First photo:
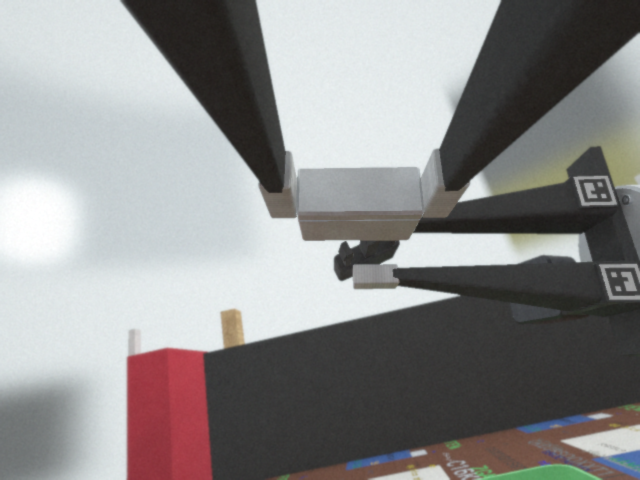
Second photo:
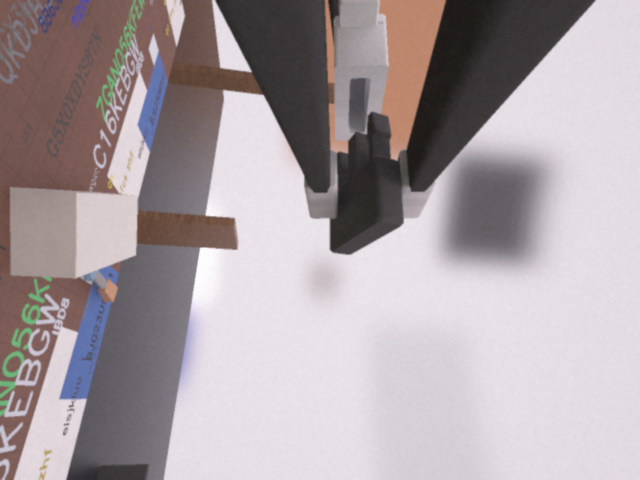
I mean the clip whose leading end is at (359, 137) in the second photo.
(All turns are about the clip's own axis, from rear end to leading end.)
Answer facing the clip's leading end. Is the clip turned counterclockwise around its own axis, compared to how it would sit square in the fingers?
Yes
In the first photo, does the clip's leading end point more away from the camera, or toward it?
Toward
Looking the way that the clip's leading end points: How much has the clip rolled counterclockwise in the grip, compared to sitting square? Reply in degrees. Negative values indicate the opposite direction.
-25
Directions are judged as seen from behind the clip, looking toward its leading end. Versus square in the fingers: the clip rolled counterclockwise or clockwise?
Clockwise
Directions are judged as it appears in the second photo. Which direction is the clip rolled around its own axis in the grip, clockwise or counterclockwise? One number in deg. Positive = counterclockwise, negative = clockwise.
-25
